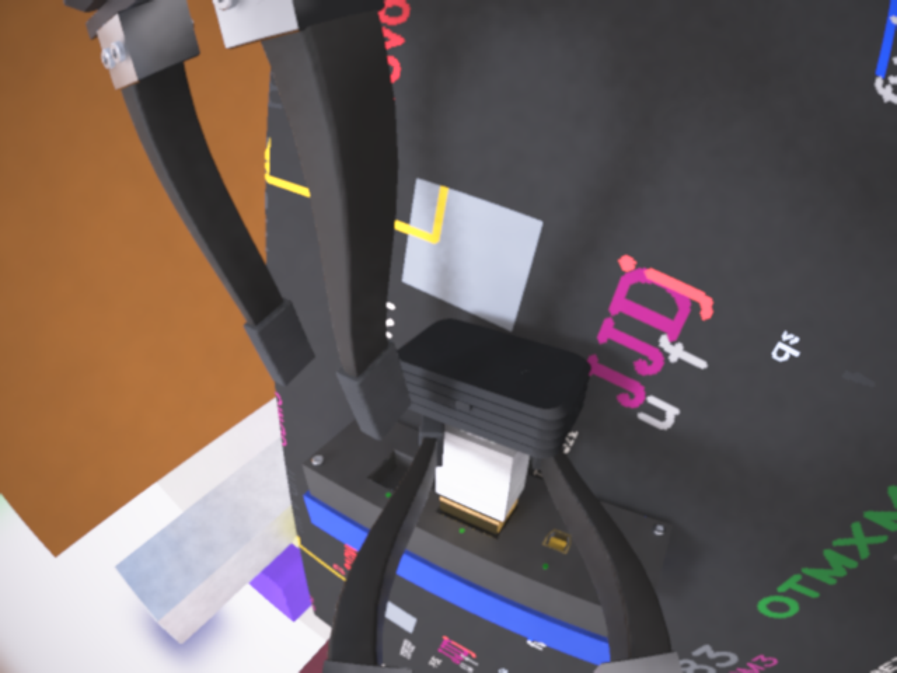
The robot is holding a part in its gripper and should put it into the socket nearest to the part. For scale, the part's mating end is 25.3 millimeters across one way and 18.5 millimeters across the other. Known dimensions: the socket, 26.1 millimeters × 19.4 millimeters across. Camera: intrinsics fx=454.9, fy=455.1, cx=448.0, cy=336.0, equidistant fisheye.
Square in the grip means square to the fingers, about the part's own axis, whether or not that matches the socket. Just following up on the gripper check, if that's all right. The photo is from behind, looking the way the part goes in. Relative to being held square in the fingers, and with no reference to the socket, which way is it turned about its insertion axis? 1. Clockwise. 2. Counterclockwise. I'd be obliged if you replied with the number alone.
1

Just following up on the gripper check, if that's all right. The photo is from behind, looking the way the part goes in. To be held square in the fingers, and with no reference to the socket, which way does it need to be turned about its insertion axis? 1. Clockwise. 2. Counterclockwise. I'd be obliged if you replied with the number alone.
2
